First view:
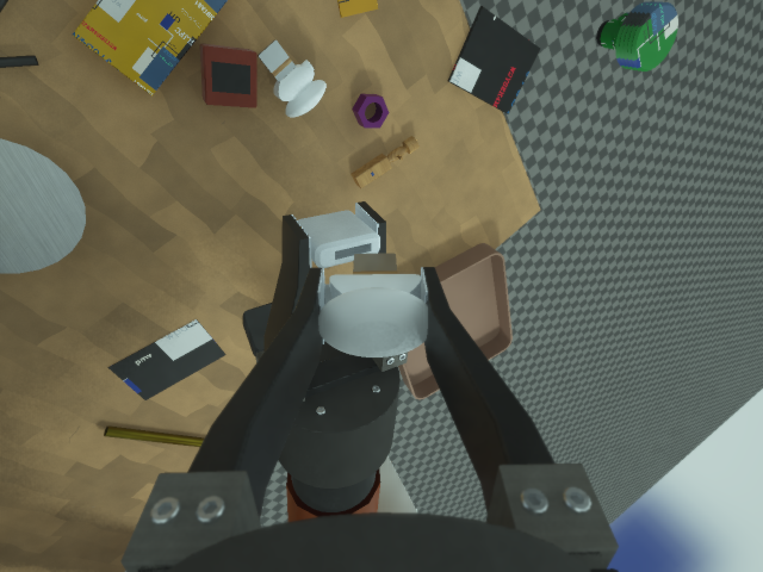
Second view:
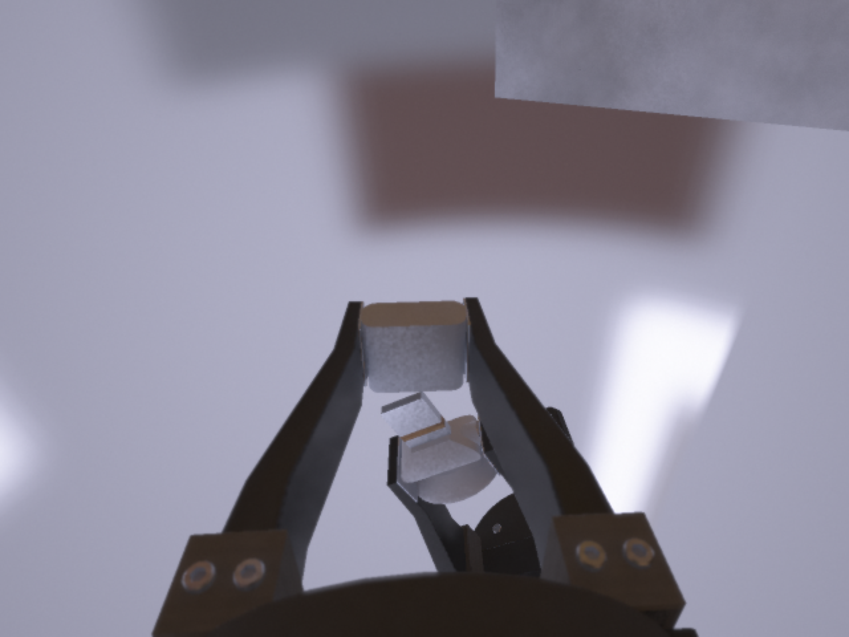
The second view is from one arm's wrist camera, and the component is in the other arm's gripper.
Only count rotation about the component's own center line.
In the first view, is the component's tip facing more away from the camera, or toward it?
away
